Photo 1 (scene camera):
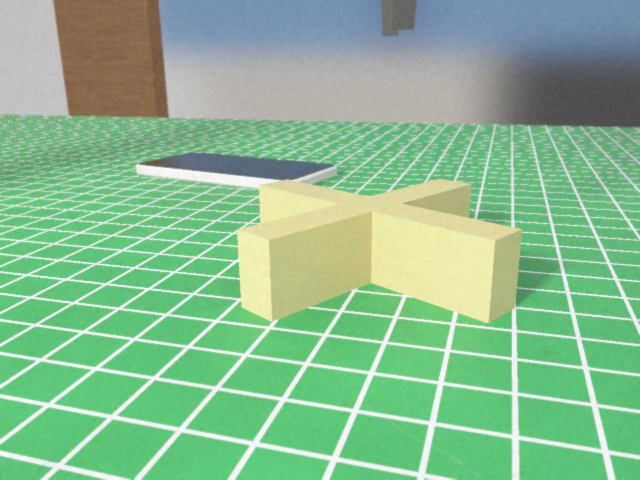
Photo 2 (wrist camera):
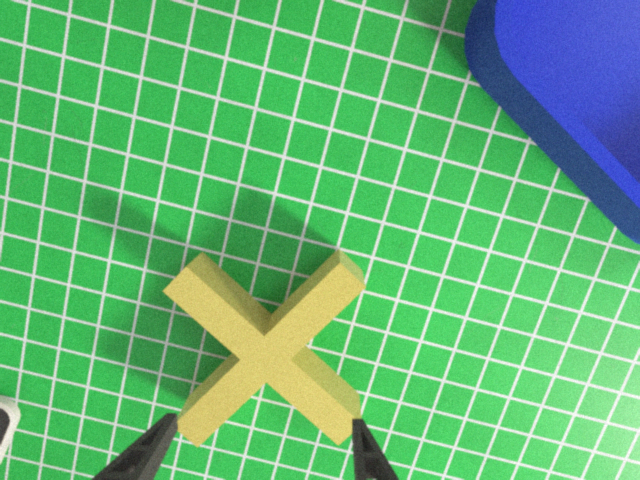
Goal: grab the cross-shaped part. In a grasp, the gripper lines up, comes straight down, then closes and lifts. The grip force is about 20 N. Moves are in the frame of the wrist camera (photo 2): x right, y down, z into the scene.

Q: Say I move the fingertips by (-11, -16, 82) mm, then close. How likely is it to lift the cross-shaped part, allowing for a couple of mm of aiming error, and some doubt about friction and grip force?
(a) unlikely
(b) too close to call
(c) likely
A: c

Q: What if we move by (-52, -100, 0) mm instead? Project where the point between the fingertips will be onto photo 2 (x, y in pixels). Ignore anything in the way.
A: (124, 154)

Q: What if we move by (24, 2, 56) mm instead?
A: (327, 383)

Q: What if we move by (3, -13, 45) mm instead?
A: (281, 358)

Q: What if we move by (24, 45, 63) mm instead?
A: (327, 463)

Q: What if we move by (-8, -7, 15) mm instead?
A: (247, 391)

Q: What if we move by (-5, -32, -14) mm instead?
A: (245, 346)

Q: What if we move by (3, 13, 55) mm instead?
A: (283, 406)

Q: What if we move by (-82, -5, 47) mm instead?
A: (102, 374)
